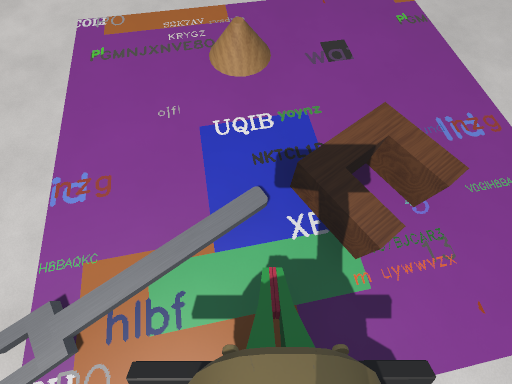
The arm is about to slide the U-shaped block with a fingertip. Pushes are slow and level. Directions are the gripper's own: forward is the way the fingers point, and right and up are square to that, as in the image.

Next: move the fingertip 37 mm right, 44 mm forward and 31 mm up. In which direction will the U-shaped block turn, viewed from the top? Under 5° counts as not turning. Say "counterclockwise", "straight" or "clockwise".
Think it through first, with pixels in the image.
The push goes from (272, 270) to (328, 179).
In the image, it goes mostly up.
The center of mass is at (364, 172).
The push's line passes left of the center of mass.
Pushing up, left of the center of mass, turns it clockwise.
Answer: clockwise
